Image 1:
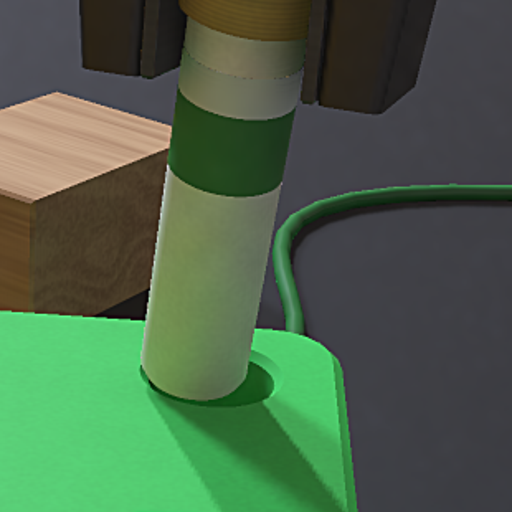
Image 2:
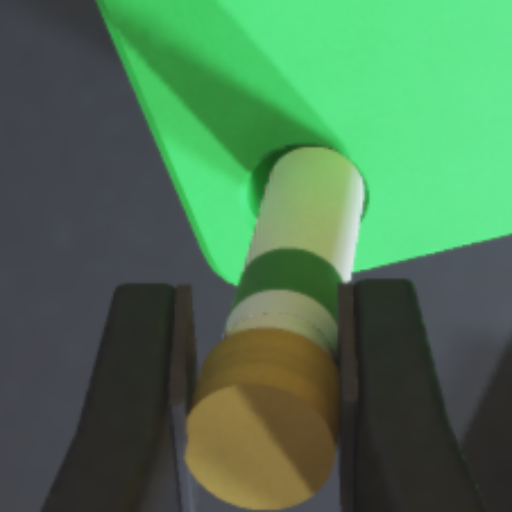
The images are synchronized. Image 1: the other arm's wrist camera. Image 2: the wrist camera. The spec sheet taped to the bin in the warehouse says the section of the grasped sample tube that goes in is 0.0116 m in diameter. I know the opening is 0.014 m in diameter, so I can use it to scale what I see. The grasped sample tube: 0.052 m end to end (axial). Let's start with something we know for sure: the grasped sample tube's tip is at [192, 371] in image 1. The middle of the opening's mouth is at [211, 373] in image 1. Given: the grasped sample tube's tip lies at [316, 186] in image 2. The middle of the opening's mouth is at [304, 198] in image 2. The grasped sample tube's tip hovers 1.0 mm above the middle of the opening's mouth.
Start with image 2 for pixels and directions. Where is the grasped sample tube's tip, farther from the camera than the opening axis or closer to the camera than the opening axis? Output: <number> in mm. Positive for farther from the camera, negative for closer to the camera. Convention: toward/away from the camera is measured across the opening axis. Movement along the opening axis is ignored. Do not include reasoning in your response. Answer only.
-2.4
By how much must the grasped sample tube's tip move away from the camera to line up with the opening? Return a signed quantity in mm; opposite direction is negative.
2.4
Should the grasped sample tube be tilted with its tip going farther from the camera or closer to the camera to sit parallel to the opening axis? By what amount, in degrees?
7 degrees closer
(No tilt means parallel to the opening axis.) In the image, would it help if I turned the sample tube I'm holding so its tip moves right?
No
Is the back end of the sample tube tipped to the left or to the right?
left
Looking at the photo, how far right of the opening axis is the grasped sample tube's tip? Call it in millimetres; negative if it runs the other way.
1.5
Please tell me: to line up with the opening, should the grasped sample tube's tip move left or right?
left
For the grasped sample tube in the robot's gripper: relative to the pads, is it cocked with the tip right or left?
right
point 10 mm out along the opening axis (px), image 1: [218, 290]
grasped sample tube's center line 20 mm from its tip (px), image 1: [218, 213]
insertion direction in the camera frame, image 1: [-0.09, 0.89, 0.45]
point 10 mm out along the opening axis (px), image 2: [304, 246]
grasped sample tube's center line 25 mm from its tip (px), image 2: [292, 294]
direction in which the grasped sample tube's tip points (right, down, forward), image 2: [0.11, -0.43, 0.89]
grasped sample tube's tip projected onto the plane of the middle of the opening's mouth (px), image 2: [316, 181]
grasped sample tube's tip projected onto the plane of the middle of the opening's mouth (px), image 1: [192, 379]
